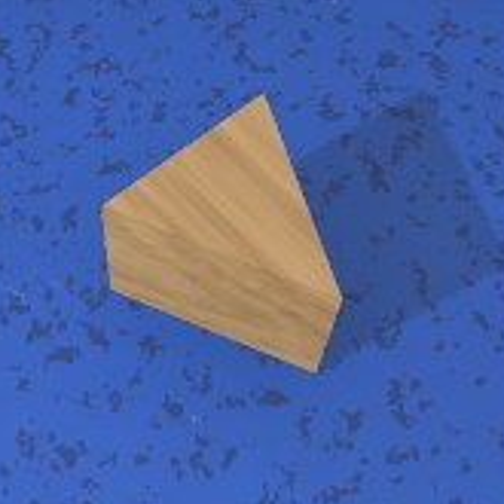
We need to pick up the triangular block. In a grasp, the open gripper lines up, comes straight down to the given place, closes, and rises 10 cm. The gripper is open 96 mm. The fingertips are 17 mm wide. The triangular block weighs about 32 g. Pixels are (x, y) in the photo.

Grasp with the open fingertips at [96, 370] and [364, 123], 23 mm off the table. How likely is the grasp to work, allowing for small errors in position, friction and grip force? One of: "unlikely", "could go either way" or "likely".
could go either way
